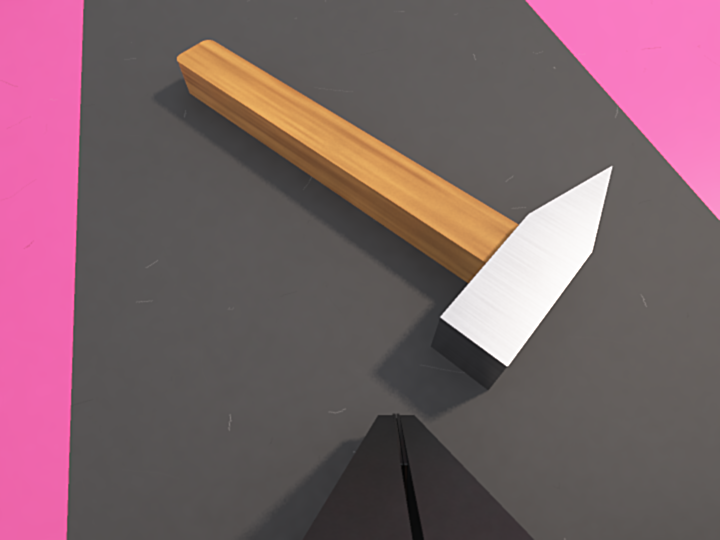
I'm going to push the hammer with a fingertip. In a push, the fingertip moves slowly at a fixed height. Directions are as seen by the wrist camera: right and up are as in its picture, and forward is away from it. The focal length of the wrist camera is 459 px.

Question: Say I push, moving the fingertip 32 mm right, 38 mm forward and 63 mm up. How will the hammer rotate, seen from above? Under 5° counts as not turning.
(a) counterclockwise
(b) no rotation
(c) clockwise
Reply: c

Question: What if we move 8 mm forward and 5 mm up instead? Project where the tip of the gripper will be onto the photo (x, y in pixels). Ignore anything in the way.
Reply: (393, 415)
